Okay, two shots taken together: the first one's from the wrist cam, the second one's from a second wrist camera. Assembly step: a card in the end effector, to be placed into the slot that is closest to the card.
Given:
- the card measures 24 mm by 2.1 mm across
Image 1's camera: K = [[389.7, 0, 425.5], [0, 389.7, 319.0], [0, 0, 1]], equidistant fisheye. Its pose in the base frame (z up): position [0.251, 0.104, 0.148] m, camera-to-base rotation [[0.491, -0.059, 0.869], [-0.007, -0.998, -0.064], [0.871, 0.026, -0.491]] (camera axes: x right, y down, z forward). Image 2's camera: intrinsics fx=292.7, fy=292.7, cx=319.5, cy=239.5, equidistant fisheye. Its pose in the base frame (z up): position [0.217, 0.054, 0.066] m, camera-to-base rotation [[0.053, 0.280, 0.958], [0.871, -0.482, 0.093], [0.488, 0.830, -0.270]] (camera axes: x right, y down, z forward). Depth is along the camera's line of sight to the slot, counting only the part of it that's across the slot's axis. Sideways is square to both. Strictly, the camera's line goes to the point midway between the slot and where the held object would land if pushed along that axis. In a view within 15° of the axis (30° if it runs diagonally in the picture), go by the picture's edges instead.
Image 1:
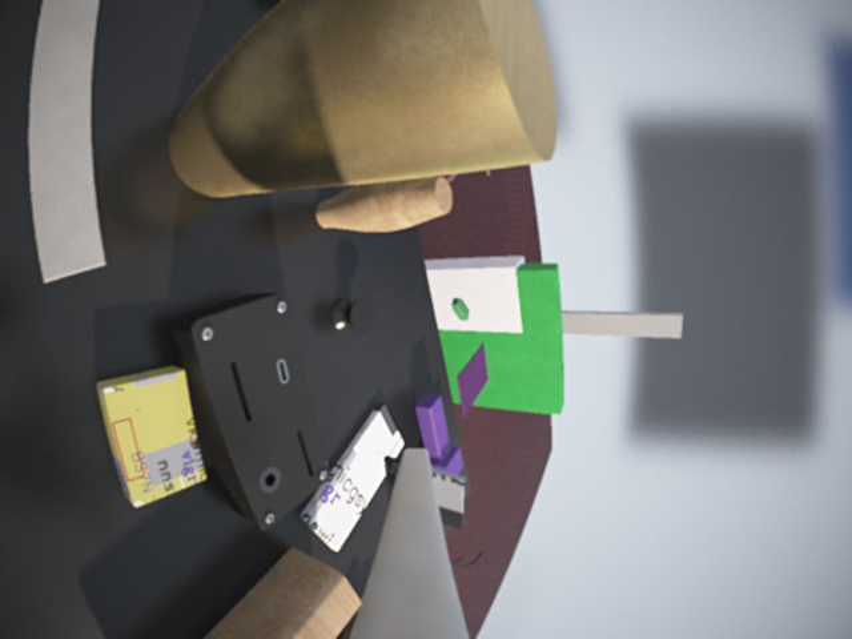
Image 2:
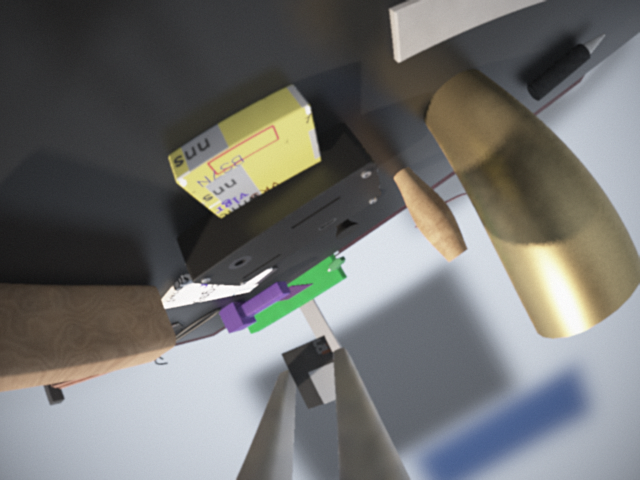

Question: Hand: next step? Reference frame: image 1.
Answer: Swing the card's tail end 3° up in the image and 3° closer to the camera, pivoting on its leading end. Then slide it straight in.
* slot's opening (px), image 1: x=305, y=454
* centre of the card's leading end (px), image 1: x=387, y=480
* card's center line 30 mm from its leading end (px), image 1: x=459, y=503
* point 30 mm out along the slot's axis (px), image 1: x=356, y=471
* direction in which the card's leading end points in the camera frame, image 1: [-0.88, -0.10, 0.47]
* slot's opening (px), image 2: x=261, y=266
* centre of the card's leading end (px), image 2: x=302, y=344
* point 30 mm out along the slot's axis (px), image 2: x=288, y=318
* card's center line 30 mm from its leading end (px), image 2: x=328, y=397
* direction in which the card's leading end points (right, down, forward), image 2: [-0.43, -0.87, 0.26]
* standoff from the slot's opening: 44.9 mm
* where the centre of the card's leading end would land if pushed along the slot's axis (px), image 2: x=260, y=266
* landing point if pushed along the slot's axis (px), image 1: x=305, y=454
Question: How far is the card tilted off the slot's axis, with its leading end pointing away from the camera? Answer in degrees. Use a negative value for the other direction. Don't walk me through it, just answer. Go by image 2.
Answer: -2
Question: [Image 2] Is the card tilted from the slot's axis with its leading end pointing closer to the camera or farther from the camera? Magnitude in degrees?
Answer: closer, 2°
